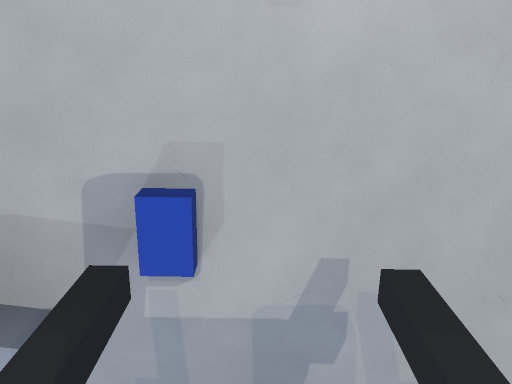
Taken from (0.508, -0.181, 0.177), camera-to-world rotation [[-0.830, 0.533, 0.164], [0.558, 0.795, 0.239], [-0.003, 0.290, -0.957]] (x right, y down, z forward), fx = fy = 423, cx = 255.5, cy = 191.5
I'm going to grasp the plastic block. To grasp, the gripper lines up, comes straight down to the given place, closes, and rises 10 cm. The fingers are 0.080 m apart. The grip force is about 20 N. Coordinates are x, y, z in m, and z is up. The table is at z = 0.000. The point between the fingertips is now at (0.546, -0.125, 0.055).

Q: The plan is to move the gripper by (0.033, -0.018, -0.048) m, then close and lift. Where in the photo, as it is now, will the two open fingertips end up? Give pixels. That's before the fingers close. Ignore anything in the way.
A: (77, 234) and (261, 236)

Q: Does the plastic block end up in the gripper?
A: Yes
